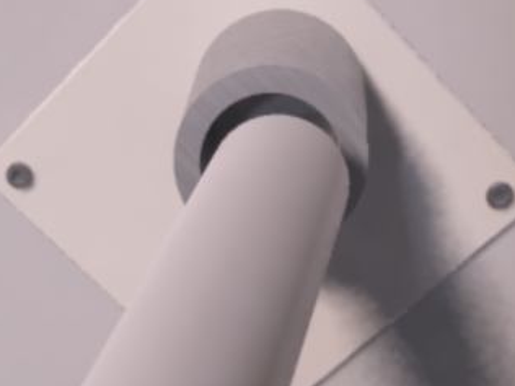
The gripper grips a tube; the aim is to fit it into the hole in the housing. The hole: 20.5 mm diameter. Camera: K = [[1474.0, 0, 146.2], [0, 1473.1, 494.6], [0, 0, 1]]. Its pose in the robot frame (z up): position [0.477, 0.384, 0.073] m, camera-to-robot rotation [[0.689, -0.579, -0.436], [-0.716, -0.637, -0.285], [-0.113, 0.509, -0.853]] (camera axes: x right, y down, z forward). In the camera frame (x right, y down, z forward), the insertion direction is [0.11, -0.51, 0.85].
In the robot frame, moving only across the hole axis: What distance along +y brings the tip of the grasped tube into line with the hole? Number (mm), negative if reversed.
0.4
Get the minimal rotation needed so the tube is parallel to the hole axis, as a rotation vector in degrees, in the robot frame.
[4, 5, 0]
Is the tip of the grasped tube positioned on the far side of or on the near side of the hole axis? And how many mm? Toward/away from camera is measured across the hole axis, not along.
1.3 mm to the near side
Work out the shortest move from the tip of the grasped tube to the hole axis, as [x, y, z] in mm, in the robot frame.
[-2.0, 0.4, 0.0]
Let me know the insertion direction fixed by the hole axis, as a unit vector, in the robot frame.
[0.00, 0.00, -1.00]
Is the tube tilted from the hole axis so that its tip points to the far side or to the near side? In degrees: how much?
1 degree to the near side
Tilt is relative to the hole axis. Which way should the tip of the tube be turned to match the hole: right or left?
Left
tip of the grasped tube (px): (278, 184)
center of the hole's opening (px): (270, 162)
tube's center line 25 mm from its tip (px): (249, 251)
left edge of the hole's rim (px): (199, 155)
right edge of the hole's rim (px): (340, 170)
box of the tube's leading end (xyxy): [210, 115, 348, 250]
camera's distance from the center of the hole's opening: 22.0 cm
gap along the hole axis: 12.6 mm
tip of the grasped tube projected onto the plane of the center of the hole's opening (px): (281, 155)
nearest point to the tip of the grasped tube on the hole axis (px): (266, 191)
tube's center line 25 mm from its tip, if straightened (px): (271, 251)
